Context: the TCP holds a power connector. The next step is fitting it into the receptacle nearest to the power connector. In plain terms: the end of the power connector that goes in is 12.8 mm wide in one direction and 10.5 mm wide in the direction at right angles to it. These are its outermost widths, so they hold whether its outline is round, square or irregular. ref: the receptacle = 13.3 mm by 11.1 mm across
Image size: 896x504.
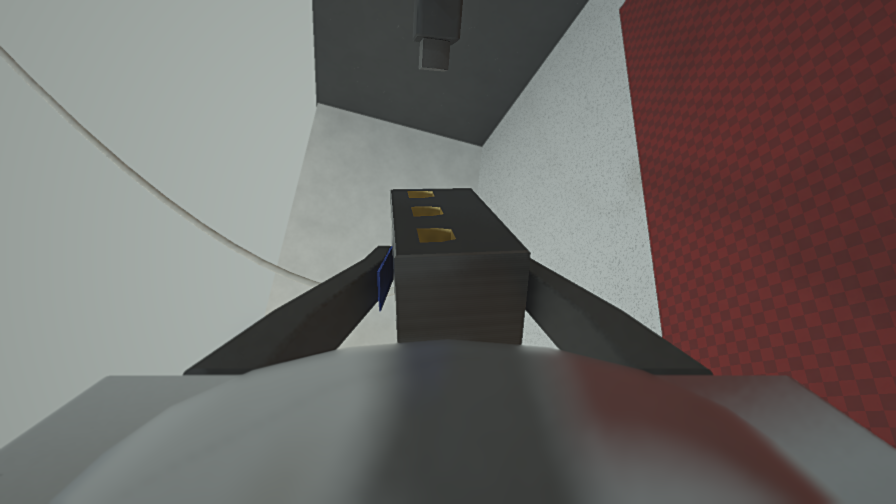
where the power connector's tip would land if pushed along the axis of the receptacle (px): (433, 194)
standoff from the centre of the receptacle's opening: 49.9 mm
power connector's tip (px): (433, 69)
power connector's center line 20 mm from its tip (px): (437, 11)
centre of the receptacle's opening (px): (420, 194)
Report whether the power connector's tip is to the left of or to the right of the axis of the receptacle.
right
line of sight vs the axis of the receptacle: 77 degrees
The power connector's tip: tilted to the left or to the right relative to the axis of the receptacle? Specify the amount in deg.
left, 4 degrees
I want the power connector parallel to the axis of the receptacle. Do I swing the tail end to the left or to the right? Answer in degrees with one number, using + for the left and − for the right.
4
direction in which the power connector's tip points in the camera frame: [-0.08, 0.94, 0.34]
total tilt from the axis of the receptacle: 4 degrees
